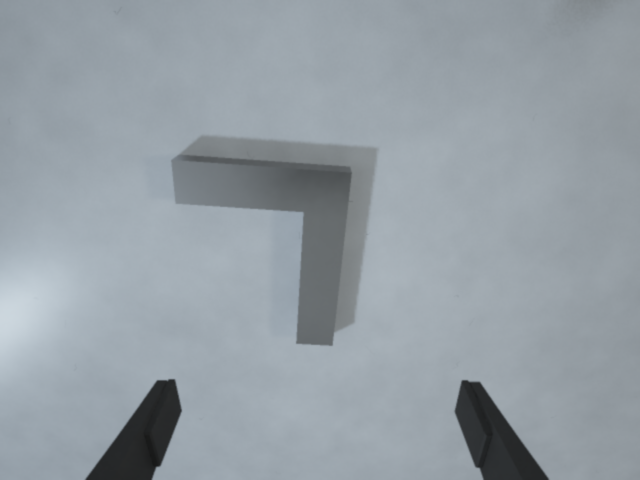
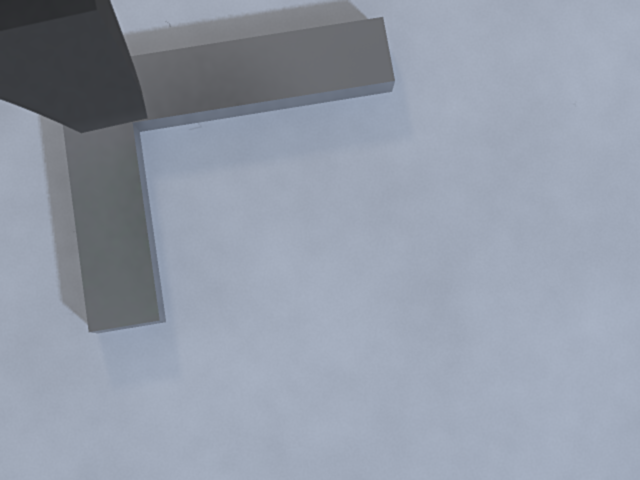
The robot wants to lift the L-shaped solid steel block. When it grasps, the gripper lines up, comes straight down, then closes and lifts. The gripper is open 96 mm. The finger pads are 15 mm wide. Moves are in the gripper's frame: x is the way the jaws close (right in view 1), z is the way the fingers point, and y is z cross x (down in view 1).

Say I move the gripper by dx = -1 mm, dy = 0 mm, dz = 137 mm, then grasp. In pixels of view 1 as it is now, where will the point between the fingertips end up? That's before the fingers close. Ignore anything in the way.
(318, 230)

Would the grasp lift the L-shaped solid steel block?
Yes.

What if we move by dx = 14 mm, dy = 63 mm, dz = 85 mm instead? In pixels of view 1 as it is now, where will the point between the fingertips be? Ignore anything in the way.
(341, 357)

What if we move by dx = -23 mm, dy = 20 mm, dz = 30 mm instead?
(265, 372)
